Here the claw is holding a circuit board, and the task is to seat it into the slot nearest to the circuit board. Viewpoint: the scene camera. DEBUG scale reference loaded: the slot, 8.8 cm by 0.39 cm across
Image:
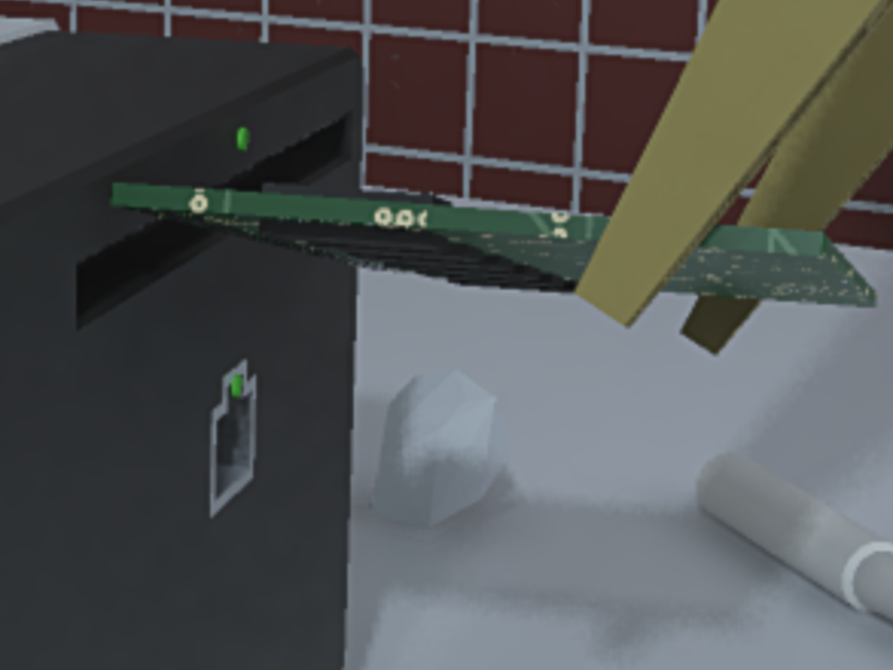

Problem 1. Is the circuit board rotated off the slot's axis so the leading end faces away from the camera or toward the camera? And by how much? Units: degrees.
Away, 1°
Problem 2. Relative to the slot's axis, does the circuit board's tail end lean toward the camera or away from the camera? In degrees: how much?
Toward, 1°
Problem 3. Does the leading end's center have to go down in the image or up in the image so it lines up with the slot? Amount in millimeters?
Up, 3 mm
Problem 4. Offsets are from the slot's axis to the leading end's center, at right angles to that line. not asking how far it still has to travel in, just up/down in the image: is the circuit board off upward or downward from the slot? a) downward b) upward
a
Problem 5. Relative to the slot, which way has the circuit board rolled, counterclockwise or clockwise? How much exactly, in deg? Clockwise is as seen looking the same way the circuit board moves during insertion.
Clockwise, 13°
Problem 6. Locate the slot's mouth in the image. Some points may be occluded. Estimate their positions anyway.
(239, 201)
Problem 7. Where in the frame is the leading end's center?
(263, 233)
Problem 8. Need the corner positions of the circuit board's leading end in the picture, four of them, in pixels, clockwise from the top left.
(119, 184), (368, 253), (366, 269), (117, 207)
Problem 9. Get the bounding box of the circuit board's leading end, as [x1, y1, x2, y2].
[117, 184, 368, 269]
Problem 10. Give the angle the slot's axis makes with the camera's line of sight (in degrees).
76°
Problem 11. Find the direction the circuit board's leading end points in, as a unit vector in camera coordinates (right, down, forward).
[-0.97, -0.08, 0.23]
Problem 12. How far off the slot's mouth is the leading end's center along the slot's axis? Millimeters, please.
2 mm
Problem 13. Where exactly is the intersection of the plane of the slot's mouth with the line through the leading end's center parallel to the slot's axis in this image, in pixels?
(238, 232)
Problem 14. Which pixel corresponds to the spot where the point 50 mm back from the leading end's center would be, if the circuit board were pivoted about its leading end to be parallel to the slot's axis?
(854, 276)
